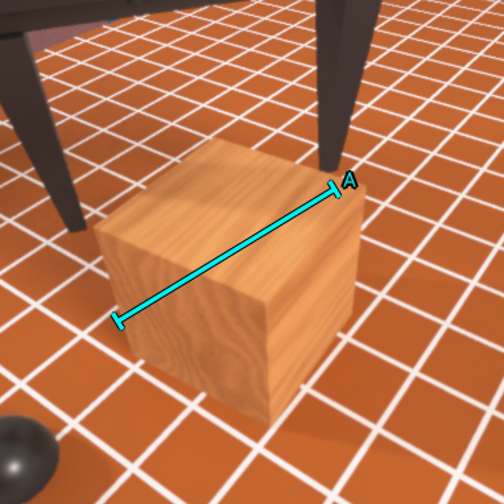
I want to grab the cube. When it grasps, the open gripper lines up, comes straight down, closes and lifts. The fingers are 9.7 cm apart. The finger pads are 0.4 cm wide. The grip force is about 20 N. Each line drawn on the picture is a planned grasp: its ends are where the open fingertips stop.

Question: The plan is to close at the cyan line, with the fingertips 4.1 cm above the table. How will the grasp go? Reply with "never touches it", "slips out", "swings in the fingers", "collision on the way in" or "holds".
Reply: holds
